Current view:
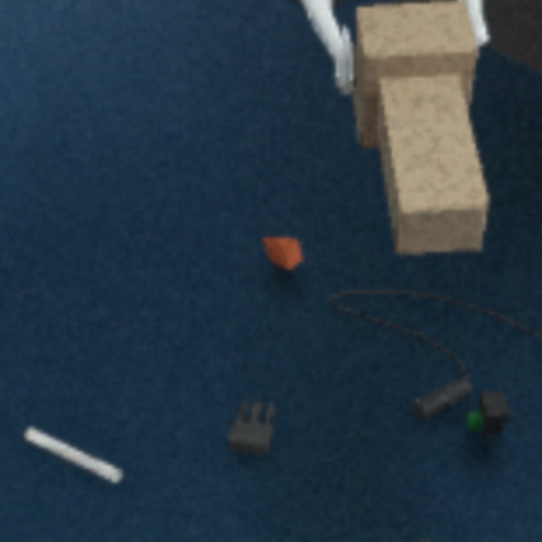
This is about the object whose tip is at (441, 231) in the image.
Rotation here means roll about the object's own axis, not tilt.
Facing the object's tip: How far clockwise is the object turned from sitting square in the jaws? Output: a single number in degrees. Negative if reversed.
19

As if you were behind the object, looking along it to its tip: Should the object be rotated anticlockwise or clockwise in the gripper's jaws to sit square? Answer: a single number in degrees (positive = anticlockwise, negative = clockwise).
-19
